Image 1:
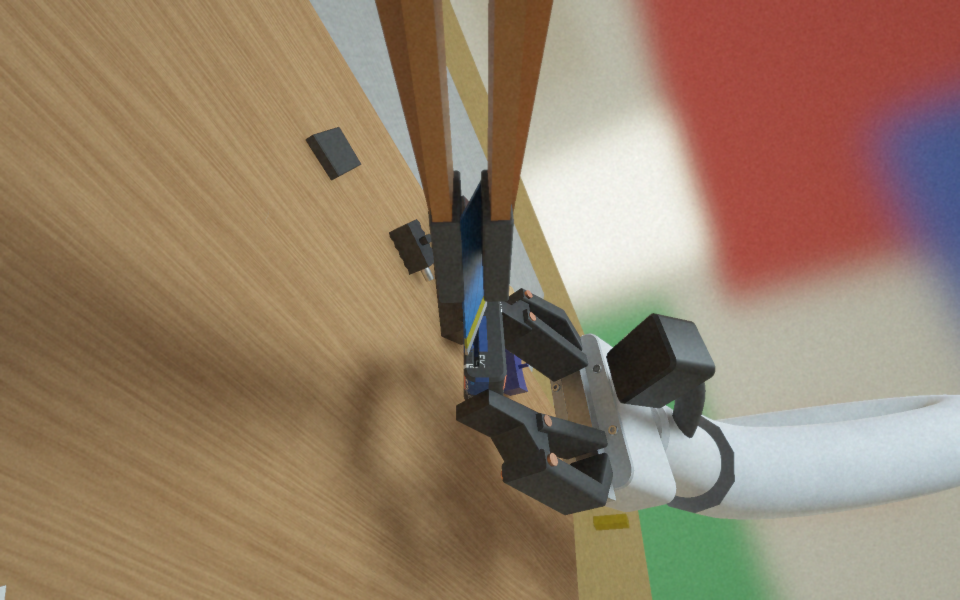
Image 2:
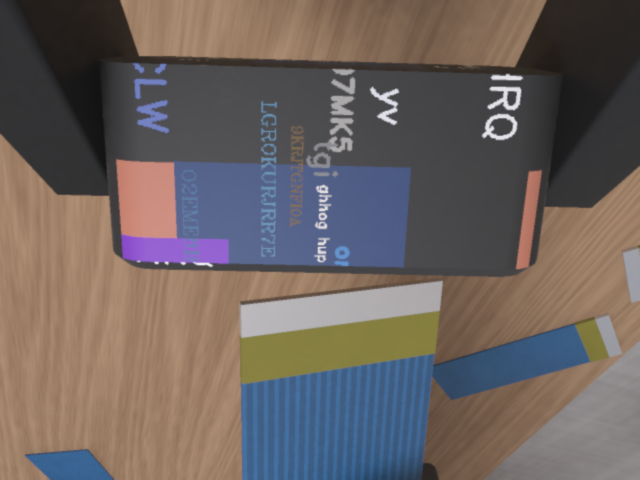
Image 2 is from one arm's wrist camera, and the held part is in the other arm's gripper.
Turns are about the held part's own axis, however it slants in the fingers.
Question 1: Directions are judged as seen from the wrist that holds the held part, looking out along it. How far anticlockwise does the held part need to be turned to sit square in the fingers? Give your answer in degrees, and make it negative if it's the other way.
18
